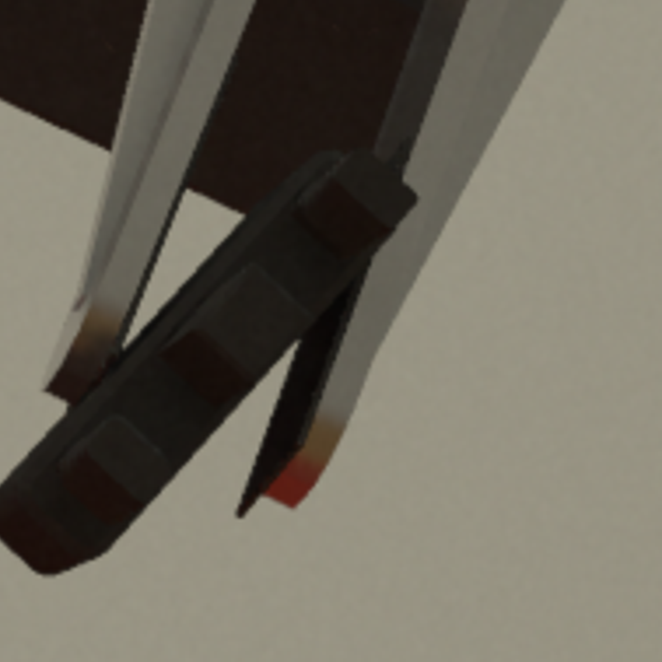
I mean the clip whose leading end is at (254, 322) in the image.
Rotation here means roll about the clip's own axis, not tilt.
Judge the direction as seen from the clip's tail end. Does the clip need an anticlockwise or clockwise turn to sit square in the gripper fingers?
clockwise

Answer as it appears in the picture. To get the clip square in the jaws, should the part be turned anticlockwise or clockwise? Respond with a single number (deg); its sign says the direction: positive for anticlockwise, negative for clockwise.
18
